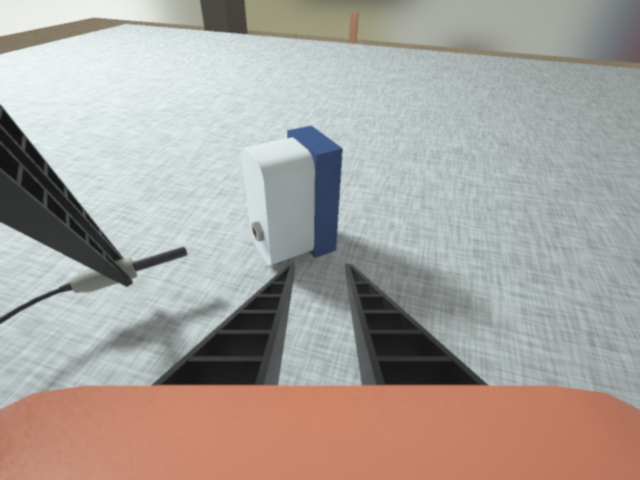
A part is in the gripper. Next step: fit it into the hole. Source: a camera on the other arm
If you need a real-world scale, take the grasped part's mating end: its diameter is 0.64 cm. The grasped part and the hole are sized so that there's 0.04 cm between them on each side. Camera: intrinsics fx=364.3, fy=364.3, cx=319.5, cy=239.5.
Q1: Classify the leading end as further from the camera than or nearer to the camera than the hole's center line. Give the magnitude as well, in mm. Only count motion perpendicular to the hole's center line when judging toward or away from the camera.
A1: Can't tell exactly from this view: probably between 4 mm nearer and 7 mm further. A closer look or another angle would help.
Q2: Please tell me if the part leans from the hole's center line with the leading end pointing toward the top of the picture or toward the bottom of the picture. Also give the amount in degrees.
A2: 0.1° up
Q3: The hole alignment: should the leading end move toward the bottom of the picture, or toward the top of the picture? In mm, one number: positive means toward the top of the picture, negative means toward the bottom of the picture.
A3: -2
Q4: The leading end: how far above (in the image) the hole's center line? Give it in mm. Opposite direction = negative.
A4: 2
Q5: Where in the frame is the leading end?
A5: [186, 250]
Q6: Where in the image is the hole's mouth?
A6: [254, 232]
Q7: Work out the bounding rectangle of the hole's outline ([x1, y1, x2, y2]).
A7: [252, 227, 256, 237]
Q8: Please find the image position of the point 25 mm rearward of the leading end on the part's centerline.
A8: [143, 264]
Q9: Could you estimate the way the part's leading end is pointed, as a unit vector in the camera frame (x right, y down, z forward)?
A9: [0.87, -0.30, 0.39]
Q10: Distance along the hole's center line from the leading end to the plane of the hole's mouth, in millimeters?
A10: 43 mm
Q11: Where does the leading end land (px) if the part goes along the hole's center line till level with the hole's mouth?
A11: [253, 230]
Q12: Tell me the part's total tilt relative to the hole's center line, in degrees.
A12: 0.3
